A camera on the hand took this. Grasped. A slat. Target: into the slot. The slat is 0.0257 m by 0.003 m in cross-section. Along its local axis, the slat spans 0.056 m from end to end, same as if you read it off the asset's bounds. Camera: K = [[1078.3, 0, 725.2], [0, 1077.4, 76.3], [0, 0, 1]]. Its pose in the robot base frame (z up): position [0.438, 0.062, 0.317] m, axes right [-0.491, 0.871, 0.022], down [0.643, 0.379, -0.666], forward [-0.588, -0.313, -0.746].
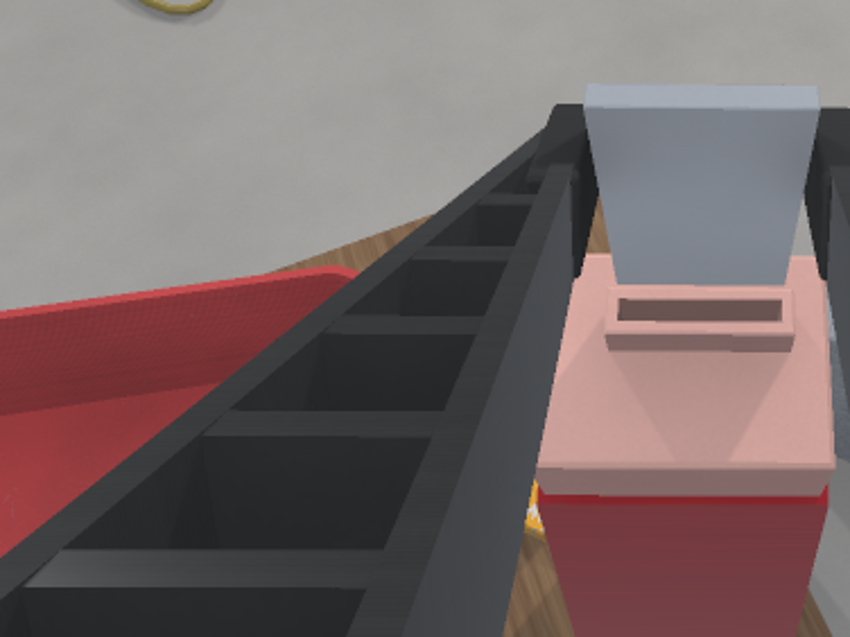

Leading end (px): (701, 276)
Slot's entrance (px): (700, 310)
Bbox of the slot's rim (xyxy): [617, 298, 782, 322]
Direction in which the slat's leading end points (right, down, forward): [-0.02, 0.51, 0.86]
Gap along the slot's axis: 8.9 mm
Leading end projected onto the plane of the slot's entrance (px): (700, 295)
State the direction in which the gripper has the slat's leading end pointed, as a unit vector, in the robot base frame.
[-0.17, -0.10, -0.98]
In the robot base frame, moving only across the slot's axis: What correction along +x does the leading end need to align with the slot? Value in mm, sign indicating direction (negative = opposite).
2.1
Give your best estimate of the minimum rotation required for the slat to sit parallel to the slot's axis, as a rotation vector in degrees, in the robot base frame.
[0, 0, 0]
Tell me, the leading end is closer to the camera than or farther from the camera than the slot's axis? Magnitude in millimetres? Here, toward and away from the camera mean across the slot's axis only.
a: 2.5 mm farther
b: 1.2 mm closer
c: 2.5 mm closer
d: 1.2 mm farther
a
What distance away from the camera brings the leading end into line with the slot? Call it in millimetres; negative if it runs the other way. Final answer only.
-2.5
